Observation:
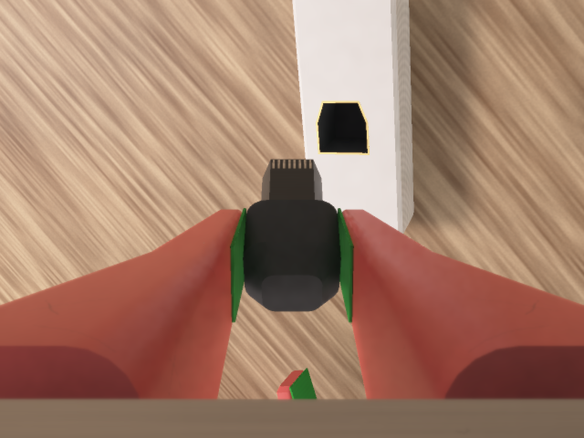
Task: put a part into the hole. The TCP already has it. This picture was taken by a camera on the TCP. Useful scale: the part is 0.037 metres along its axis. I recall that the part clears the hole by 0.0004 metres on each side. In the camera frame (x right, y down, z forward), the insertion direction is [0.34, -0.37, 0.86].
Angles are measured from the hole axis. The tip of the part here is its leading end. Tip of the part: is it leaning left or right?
Left.
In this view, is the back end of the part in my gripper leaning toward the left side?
No
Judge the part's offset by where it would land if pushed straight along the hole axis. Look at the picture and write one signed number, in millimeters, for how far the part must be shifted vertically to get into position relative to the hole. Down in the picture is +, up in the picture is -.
-2.0 mm
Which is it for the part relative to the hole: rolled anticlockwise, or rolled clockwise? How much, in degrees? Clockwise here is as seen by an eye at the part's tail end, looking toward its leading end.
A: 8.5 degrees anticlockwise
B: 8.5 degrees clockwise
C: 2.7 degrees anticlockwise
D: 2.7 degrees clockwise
B
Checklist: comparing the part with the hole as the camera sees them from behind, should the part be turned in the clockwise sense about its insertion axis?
No
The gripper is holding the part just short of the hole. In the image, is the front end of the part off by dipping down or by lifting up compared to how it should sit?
up
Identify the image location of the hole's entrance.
(341, 128)
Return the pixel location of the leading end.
(291, 182)
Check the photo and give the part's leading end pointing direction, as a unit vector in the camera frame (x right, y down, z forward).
[0.00, -0.66, 0.75]
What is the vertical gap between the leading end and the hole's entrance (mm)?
45.1
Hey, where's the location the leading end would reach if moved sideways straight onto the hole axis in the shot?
(291, 175)
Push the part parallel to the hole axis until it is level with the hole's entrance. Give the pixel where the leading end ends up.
(342, 134)
